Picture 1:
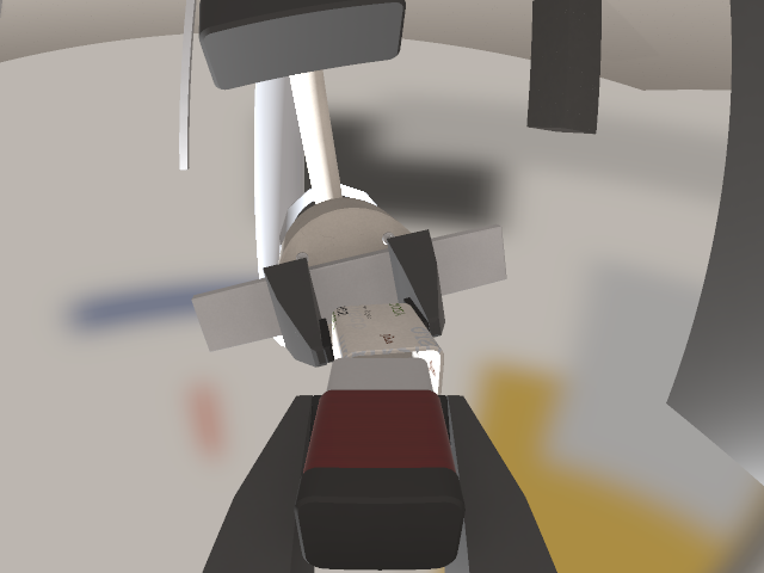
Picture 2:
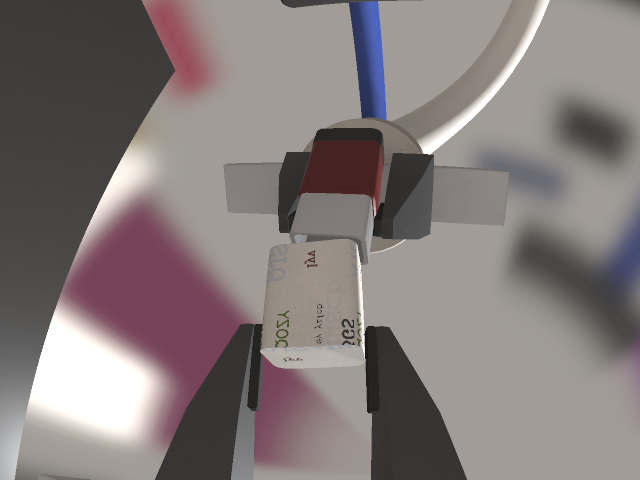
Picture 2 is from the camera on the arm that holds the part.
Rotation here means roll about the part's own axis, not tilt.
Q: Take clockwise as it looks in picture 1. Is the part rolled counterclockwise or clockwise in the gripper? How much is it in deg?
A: clockwise, 11°
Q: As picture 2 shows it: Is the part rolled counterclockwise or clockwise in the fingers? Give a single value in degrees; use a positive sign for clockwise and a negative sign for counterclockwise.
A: -11
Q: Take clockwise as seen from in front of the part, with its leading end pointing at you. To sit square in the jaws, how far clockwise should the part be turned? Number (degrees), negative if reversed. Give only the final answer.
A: -11
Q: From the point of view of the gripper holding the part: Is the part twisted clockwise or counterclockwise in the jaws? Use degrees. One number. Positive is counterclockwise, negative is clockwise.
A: 11
